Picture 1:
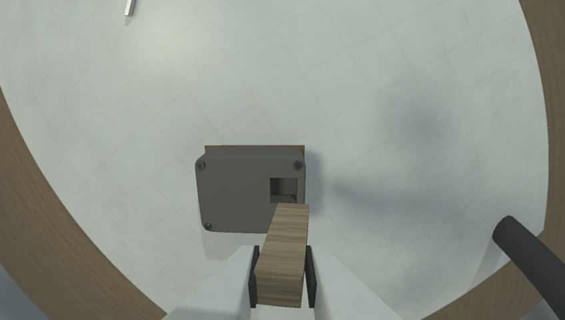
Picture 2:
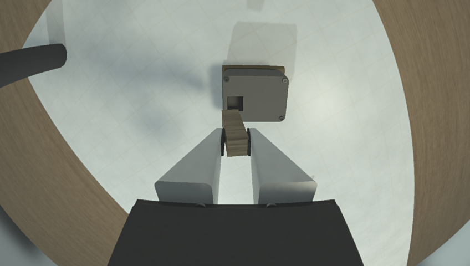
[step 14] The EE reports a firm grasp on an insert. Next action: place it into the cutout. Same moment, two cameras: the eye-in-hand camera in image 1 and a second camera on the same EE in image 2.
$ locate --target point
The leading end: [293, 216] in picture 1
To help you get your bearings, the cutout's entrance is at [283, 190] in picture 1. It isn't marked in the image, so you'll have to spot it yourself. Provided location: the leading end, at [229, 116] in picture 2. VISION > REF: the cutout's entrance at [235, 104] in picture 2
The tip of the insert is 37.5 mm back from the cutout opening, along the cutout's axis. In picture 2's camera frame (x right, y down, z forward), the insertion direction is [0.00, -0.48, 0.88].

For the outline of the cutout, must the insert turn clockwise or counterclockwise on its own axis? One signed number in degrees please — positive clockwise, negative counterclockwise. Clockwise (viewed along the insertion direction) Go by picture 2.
0
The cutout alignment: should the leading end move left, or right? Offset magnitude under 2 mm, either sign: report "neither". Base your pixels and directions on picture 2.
Right
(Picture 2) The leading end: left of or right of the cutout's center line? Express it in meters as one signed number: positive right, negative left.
-0.0054
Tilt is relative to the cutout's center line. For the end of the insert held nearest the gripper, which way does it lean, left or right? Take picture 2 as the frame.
right
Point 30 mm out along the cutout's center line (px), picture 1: [283, 210]
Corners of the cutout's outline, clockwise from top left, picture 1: [269, 177], [297, 177], [297, 203], [270, 203]
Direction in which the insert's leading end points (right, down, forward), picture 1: [0.13, -0.25, 0.96]
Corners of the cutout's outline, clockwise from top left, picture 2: [227, 96], [243, 96], [243, 111], [227, 111]
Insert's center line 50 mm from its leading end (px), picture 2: [236, 142]
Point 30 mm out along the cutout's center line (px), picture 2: [235, 114]
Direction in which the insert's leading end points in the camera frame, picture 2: [-0.13, -0.47, 0.87]
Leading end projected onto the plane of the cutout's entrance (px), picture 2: [230, 103]
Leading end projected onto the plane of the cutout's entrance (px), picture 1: [291, 191]
